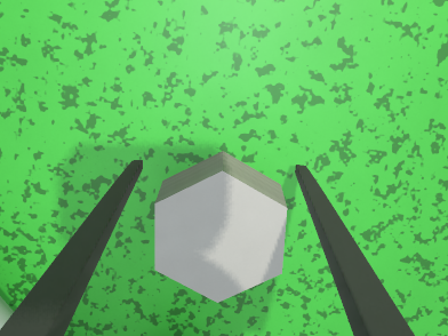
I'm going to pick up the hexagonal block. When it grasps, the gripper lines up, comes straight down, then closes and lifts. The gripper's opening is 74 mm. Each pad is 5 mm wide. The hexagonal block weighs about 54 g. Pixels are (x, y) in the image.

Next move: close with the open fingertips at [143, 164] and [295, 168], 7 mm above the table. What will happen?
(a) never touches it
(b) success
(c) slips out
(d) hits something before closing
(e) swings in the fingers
c
